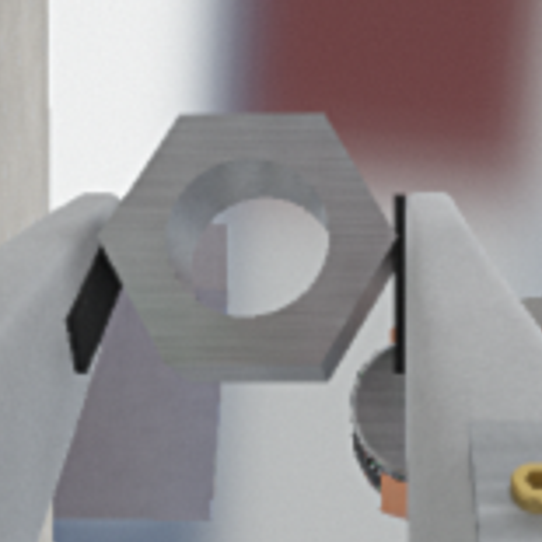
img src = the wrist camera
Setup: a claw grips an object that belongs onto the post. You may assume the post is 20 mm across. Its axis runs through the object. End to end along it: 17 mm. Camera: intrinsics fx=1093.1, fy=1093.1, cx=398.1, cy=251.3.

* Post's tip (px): (421, 405)
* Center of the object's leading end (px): (263, 267)
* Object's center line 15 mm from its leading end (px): (249, 240)
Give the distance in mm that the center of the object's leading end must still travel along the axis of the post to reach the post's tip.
Can't tell exactly when looking along the axis: probably 0 to 15 mm. A side view would help.
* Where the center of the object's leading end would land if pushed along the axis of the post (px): (266, 272)
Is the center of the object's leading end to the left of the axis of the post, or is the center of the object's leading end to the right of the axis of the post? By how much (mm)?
Left, 21.8 mm
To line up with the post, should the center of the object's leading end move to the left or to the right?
Right
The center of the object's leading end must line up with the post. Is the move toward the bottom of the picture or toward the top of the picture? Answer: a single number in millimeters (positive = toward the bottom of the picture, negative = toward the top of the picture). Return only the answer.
18.7
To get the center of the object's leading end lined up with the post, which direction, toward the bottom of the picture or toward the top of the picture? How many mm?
Down, 18.7 mm
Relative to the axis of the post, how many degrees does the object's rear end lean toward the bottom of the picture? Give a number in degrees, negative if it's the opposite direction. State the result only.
0
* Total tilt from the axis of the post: 0°
